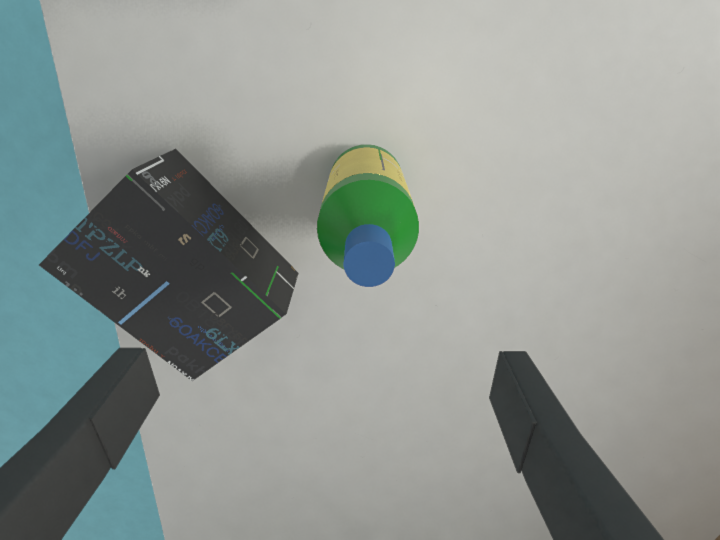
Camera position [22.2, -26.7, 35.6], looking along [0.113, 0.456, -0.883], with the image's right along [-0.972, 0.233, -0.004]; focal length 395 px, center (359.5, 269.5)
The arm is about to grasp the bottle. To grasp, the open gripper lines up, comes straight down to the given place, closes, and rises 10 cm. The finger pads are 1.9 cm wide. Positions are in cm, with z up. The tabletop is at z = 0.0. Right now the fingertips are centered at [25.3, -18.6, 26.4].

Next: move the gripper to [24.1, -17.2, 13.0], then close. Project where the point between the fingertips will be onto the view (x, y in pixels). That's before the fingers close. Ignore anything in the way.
[365, 235]

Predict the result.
It's held firmly, and lifts cleanly.
